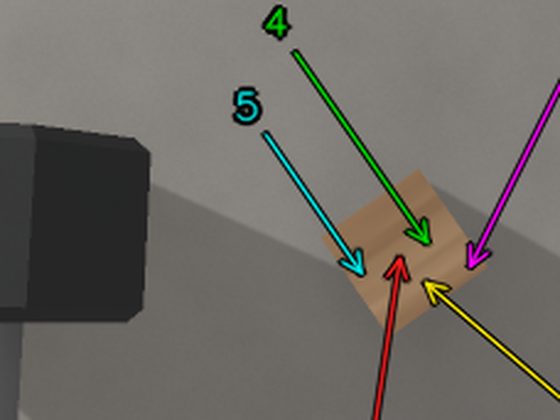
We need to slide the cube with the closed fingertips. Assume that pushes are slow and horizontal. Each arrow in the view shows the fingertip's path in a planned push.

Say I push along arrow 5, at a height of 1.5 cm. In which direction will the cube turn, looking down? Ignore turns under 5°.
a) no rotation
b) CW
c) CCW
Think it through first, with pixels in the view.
The push goes from (265, 134) to (361, 272).
In the view, it goes mostly down.
The center of mass is at (403, 253).
The push's line passes left of the center of mass.
Pushing down, left of the center of mass, turns it counterclockwise.
Answer: c
